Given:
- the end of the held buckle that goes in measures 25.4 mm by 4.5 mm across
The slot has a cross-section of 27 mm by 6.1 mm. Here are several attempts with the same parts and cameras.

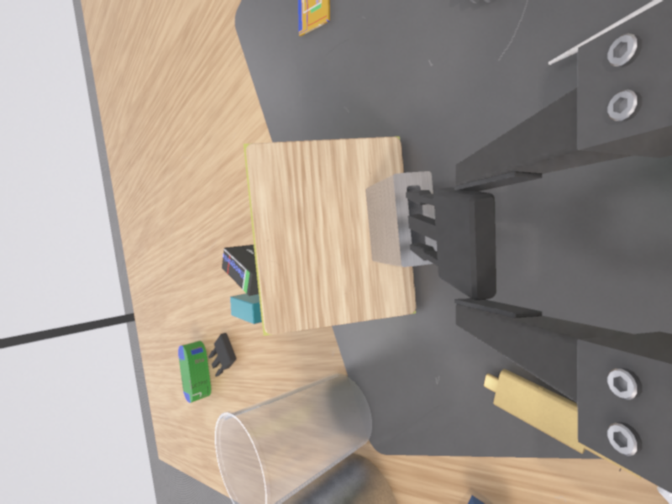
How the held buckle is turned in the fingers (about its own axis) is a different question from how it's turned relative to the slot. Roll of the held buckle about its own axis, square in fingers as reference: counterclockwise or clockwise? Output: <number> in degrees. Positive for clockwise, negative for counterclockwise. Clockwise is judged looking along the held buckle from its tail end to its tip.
-10.1
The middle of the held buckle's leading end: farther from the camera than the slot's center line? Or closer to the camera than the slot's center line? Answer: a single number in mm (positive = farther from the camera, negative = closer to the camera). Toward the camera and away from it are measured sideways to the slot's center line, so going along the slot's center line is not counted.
-4
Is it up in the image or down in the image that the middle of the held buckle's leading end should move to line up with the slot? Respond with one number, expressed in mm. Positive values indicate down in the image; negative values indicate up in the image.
-1
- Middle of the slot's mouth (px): (416, 218)

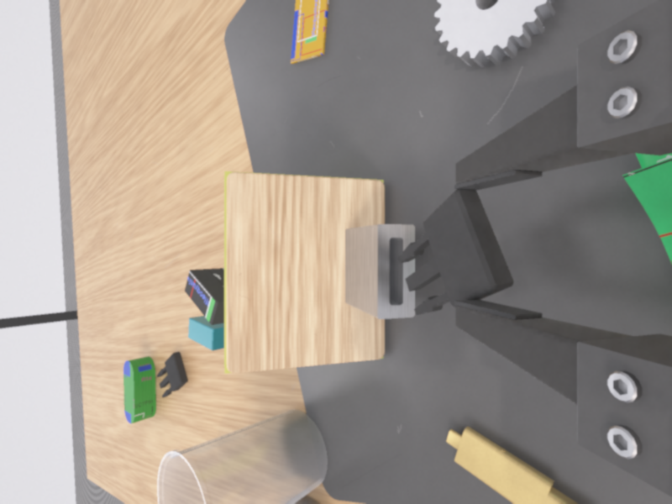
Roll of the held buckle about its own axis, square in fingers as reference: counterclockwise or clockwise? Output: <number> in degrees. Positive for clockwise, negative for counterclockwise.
-8.8
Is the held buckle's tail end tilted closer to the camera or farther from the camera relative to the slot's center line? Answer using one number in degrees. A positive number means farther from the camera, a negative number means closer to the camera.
-6.3
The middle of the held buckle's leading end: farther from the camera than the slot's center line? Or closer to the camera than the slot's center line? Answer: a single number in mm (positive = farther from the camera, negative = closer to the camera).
+3
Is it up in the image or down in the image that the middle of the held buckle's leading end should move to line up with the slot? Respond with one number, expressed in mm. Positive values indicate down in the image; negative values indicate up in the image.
-4
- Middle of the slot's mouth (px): (396, 271)

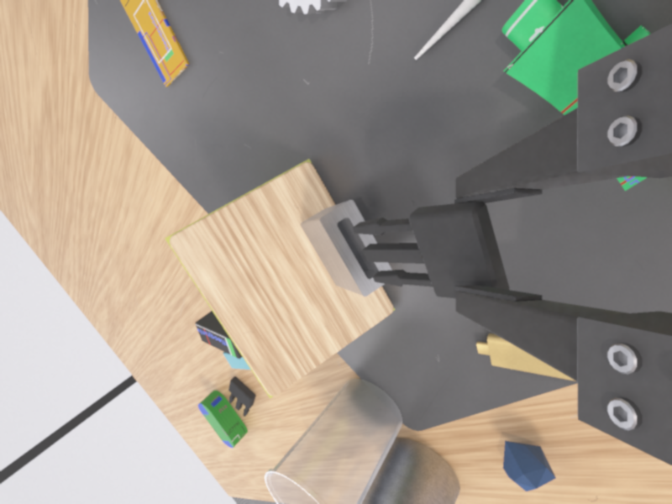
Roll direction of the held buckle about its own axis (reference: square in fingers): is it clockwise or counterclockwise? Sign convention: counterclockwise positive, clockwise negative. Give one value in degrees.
+29.7
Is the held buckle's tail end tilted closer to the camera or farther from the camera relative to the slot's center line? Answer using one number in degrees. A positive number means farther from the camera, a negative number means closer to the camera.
+25.2
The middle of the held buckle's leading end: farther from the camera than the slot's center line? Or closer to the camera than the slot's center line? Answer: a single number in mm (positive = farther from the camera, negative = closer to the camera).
-2
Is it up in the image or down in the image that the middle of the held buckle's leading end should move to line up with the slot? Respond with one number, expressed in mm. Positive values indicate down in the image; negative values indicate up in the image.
-1
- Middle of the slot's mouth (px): (358, 248)

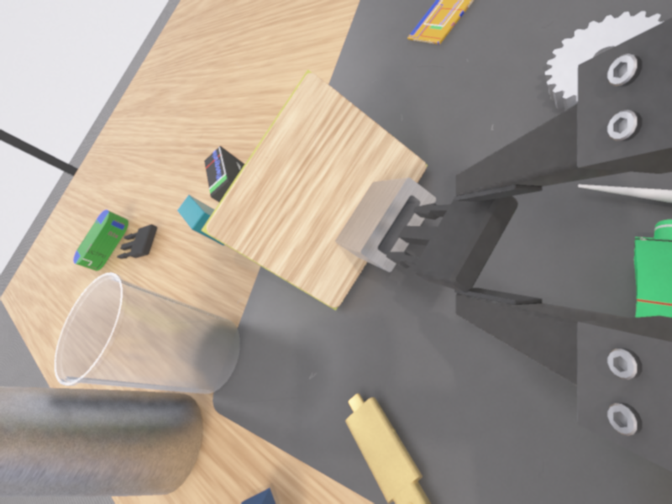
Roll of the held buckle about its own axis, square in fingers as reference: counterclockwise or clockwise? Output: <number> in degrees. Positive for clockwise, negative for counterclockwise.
+31.8
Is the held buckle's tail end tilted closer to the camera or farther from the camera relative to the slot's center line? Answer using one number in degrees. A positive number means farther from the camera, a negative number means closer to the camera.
+1.1
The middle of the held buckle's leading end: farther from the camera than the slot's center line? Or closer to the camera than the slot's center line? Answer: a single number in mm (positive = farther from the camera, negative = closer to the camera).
-2
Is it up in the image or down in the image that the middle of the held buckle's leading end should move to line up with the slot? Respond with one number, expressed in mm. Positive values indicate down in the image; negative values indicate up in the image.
-3
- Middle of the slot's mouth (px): (399, 225)

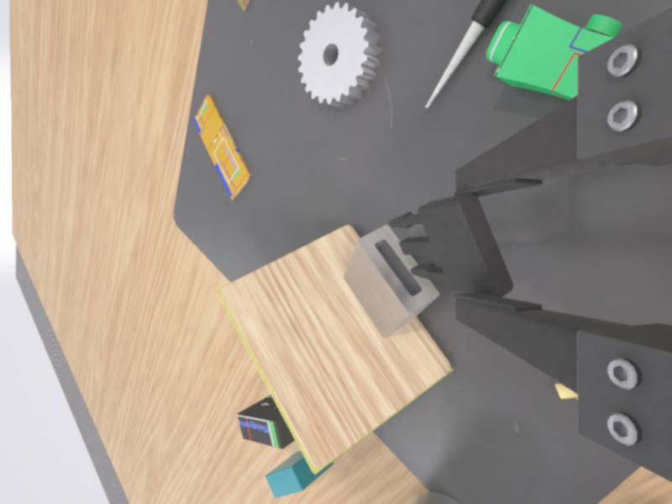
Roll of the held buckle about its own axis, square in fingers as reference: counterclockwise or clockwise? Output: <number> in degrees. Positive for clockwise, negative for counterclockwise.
-26.3
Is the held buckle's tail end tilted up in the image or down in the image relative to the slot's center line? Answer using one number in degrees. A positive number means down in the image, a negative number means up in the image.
+25.8
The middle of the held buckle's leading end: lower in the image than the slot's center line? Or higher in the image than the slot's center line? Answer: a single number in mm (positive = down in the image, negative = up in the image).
-3
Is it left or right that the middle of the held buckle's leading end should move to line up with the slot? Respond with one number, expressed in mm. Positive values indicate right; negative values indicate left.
+1
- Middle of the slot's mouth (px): (397, 266)

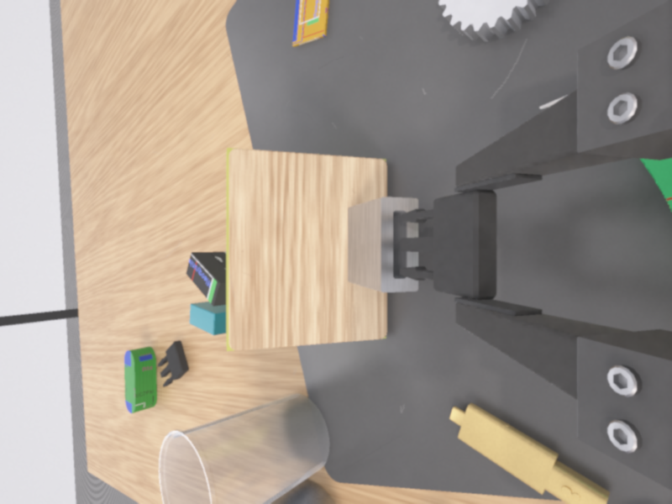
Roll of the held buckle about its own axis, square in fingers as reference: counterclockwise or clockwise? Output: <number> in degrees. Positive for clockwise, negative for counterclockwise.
0.0
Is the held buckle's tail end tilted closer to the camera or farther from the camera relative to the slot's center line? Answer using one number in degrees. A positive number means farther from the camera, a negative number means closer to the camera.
0.0
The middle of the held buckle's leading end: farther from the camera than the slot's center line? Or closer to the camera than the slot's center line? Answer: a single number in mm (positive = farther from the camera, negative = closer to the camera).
0
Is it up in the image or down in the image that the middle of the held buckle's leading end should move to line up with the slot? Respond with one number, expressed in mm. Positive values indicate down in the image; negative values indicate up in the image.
0
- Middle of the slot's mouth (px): (399, 244)

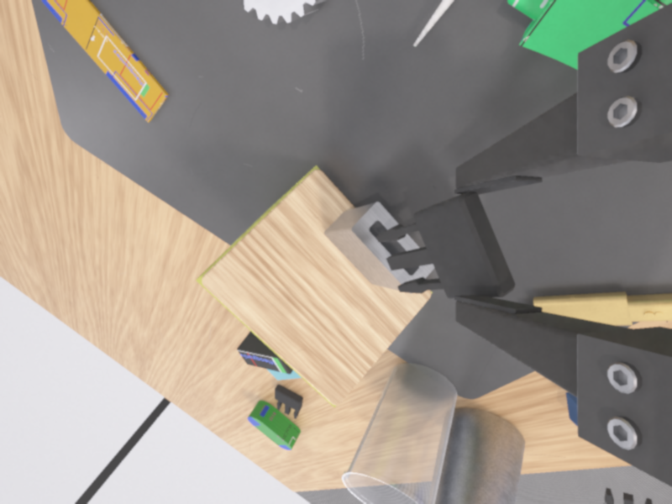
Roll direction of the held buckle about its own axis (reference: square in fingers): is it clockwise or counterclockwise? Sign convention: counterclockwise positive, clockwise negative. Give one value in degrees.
+21.9
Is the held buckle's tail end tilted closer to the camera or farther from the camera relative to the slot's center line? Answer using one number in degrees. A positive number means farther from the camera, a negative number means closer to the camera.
+7.6
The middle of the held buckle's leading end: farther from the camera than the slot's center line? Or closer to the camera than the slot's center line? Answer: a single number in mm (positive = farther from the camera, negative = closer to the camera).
-5
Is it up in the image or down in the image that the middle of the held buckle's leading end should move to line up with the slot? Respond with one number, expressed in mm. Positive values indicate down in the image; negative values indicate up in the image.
-5
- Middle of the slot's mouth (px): (394, 248)

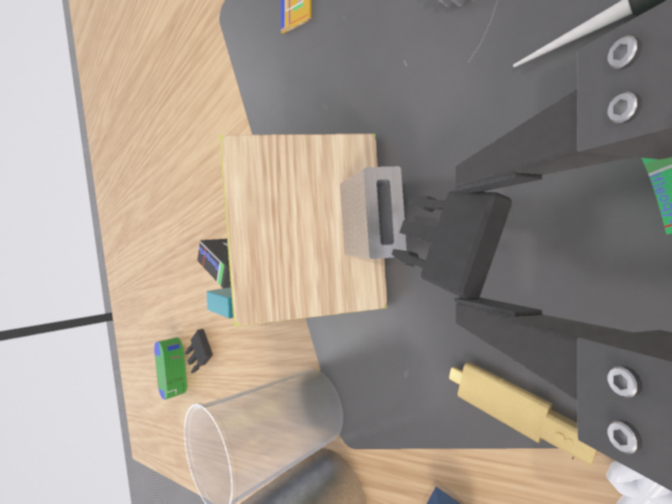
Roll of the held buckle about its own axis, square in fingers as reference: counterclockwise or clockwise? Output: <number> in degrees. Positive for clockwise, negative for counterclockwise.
+15.8
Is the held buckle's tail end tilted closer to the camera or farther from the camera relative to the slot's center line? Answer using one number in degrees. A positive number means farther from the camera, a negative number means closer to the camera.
+2.3
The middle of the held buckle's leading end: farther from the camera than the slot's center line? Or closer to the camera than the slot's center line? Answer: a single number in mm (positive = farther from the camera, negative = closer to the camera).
+3
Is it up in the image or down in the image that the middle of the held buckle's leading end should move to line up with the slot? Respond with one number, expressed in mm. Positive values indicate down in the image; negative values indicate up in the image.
-7
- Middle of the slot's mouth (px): (385, 212)
